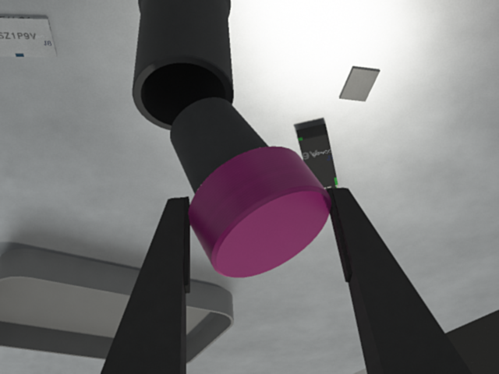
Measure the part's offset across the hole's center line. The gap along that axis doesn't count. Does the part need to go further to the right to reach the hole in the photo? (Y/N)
N
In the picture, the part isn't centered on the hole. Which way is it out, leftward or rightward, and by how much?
Rightward, 6.2 mm
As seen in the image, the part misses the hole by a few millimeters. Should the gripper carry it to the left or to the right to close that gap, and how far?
To the left, 6.2 mm
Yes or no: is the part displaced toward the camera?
No
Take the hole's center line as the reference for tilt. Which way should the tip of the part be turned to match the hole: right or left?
Right
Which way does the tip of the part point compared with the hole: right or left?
Left
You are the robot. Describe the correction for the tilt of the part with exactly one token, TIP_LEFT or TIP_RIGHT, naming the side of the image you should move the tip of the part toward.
TIP_RIGHT
